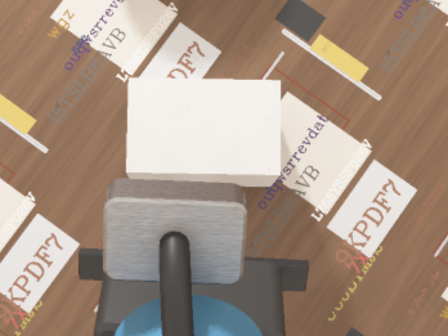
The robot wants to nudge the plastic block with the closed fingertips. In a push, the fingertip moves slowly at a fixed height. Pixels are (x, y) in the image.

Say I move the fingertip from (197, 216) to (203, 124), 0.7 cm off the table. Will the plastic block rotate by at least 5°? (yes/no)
no
